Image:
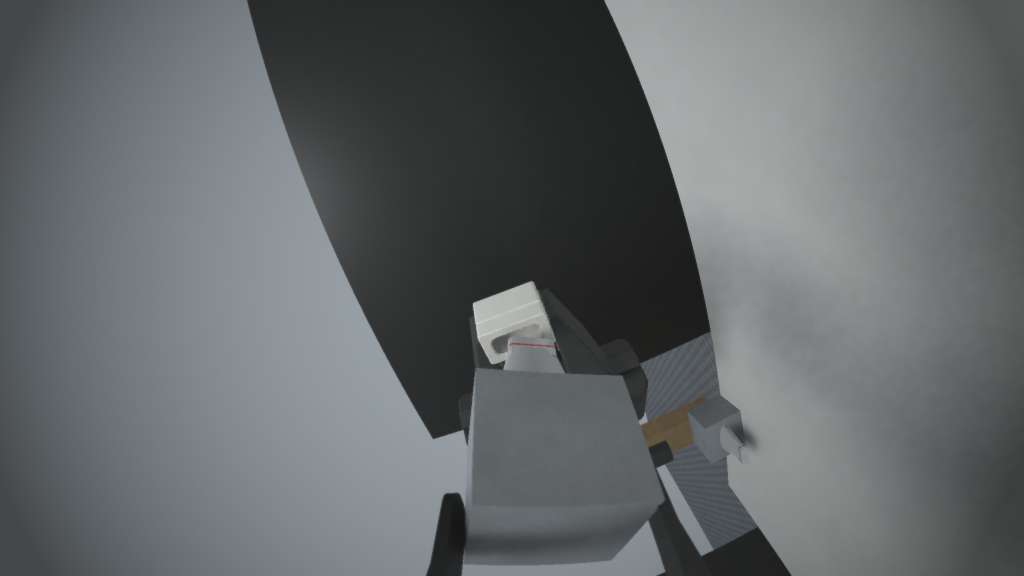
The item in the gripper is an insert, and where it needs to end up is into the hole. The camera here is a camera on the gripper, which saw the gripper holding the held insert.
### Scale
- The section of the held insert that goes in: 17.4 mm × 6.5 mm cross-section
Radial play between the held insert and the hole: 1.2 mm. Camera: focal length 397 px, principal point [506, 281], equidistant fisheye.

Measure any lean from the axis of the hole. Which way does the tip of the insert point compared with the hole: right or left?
Right
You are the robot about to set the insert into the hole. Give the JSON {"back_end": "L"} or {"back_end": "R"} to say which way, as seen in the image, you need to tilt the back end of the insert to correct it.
{"back_end": "R"}
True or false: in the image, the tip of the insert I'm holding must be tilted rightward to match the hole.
False
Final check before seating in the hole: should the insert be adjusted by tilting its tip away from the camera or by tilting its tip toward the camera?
It should be adjusted by tilting its tip 4° toward the camera.
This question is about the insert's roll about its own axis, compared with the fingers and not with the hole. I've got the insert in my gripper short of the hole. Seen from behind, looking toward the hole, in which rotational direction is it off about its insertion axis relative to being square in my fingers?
Clockwise
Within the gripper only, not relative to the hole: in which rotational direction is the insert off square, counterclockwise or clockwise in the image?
Clockwise
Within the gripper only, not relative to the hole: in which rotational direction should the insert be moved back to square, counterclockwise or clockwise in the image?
Counterclockwise
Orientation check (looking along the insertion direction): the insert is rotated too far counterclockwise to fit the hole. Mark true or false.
False
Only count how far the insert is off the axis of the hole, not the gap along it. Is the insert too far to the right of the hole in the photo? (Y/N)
Y
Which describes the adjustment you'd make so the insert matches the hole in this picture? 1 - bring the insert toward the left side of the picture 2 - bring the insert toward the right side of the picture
1
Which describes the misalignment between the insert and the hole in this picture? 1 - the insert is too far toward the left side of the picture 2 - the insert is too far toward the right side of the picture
2
